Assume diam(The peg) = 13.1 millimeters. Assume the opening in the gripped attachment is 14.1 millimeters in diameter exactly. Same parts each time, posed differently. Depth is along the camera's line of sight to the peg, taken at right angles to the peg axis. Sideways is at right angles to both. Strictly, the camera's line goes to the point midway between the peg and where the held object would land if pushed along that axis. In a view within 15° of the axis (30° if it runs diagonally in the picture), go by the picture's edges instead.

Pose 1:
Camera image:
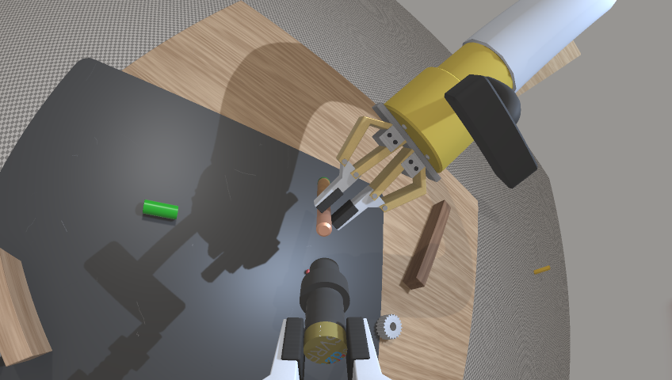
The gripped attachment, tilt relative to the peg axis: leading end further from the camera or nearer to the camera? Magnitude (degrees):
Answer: 0 degrees
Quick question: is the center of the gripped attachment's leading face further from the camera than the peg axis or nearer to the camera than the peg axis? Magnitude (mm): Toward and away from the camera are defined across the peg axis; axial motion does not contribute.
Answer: 0.0 mm
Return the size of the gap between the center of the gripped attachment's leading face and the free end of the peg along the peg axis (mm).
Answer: 60.4 mm

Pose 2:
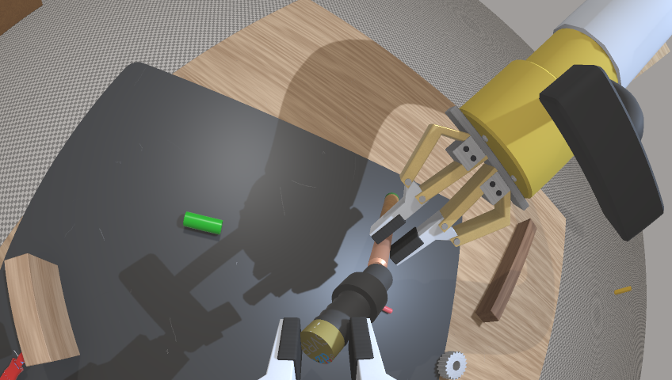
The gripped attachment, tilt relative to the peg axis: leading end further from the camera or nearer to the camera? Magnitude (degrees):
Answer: nearer, 2 degrees
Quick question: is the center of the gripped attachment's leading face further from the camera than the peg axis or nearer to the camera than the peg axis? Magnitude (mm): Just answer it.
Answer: nearer, 1.6 mm
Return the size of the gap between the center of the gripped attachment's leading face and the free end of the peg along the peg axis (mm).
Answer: 12.5 mm

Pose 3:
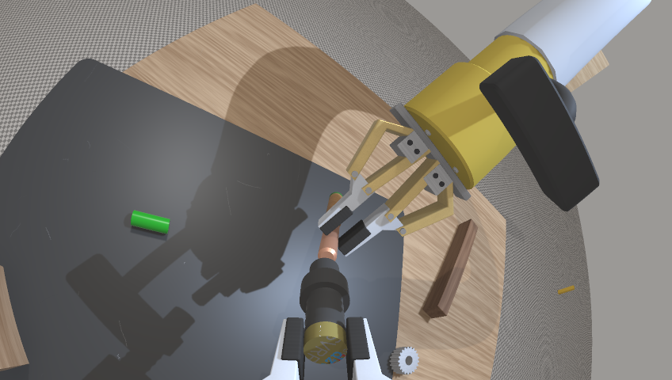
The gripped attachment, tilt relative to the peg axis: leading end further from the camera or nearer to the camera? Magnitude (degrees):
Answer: nearer, 2 degrees
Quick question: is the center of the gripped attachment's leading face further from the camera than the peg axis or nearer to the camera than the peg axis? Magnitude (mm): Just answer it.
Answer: further, 2.9 mm
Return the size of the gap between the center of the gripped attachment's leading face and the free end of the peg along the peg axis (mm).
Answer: 12.7 mm

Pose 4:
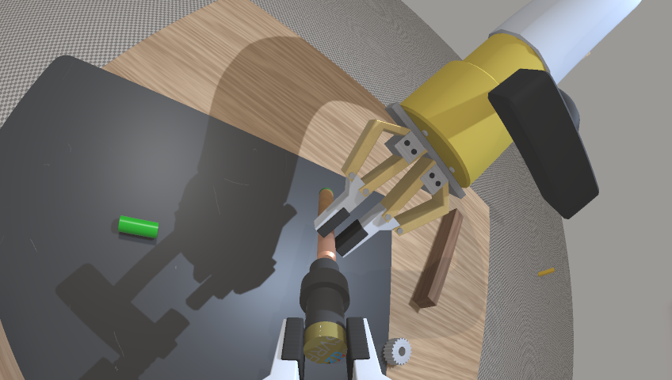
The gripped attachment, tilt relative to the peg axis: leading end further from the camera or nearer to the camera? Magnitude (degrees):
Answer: 0 degrees
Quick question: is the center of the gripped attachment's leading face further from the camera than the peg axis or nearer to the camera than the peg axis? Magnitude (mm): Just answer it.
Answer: further, 0.8 mm
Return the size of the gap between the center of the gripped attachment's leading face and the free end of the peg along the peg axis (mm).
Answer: 10.6 mm

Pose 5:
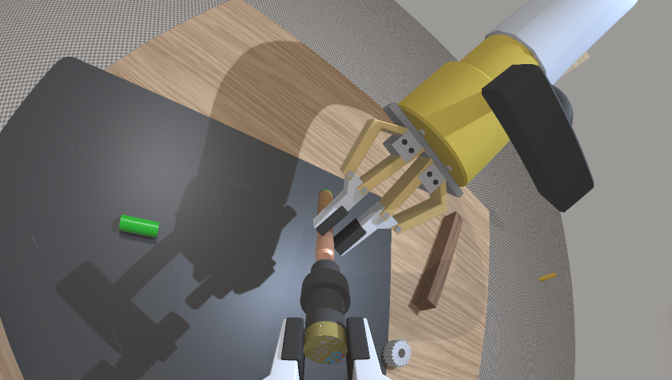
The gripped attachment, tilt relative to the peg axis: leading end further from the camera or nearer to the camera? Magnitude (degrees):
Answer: 0 degrees
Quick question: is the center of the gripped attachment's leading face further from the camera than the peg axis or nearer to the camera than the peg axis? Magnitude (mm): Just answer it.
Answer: further, 2.9 mm
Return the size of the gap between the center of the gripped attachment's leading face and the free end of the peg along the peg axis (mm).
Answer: 12.5 mm

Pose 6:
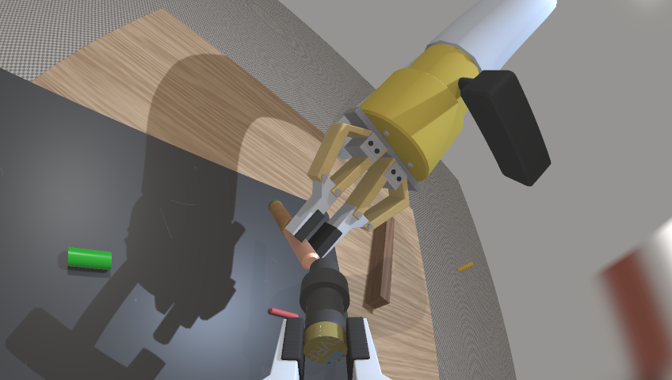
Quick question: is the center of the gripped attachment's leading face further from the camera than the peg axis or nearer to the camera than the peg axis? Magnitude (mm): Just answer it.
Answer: further, 2.7 mm
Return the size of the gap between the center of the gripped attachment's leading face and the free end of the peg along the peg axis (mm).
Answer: 11.7 mm

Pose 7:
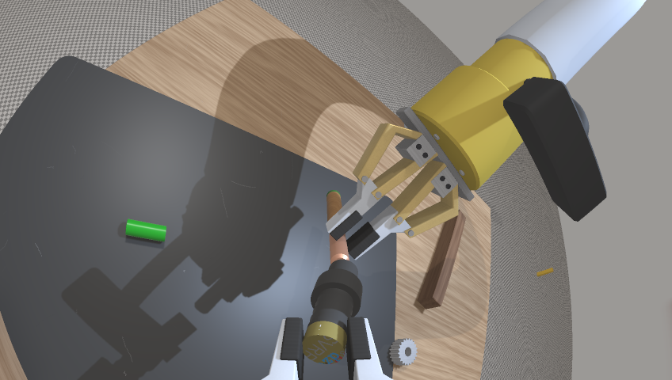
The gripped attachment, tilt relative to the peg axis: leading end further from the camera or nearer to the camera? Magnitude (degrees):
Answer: further, 2 degrees
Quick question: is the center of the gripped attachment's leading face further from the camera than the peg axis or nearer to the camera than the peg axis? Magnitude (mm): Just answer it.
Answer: nearer, 0.7 mm
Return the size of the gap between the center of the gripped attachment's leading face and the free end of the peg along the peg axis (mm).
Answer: 12.0 mm

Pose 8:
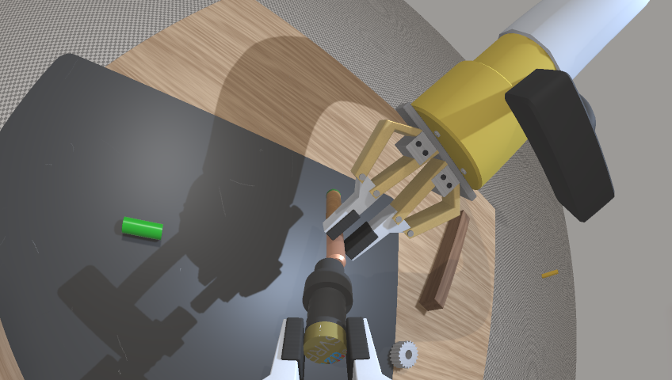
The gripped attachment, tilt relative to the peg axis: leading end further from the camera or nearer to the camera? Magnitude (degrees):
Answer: 0 degrees
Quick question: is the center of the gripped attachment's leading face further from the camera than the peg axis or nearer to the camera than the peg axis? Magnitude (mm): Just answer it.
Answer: further, 1.2 mm
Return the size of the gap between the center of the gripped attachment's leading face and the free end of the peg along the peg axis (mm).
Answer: 5.4 mm
